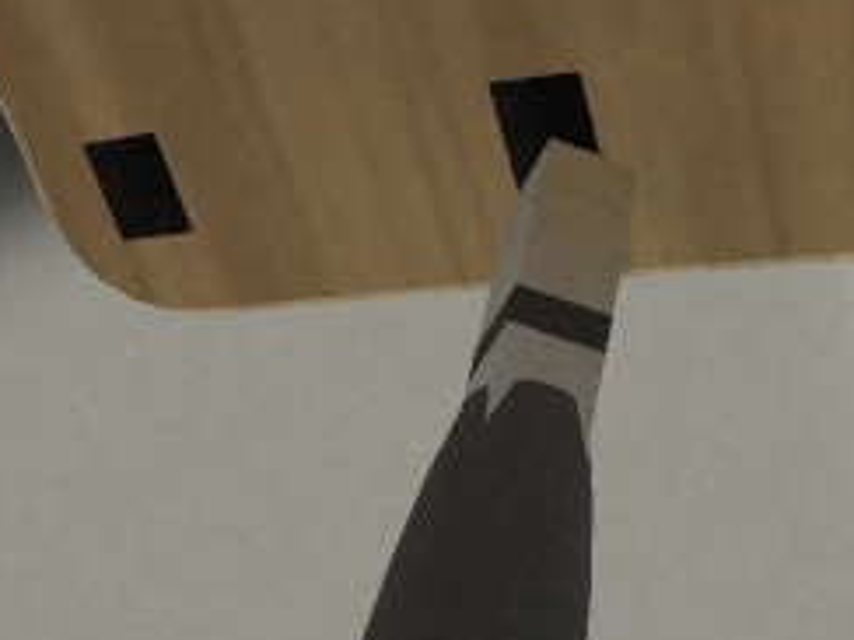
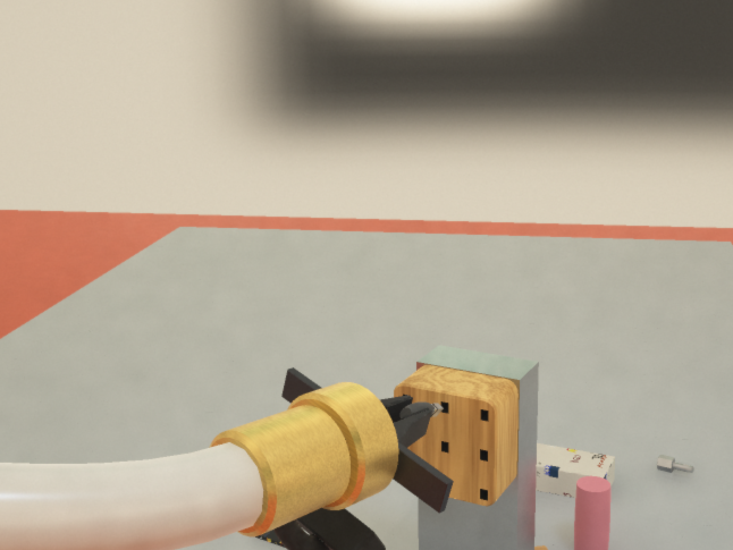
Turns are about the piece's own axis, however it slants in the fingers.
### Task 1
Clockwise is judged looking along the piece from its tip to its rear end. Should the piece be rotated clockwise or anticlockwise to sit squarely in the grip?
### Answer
Clockwise

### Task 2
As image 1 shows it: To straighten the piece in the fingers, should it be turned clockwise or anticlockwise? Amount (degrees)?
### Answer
16.5° anticlockwise
